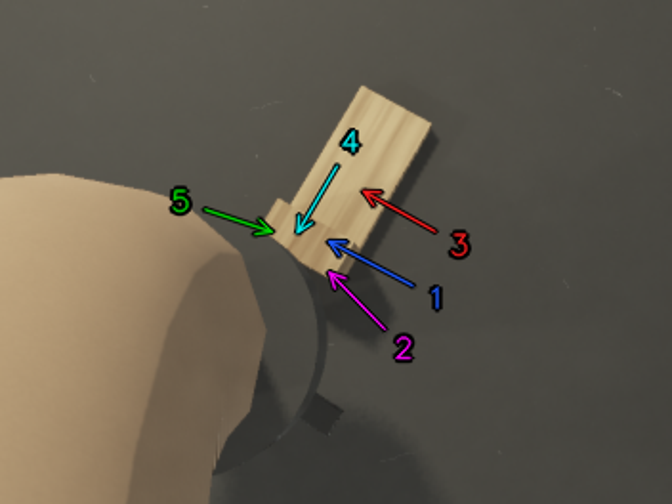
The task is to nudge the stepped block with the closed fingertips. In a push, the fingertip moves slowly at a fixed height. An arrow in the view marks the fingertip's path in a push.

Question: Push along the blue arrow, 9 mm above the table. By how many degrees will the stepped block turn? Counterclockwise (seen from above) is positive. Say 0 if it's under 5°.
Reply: -28
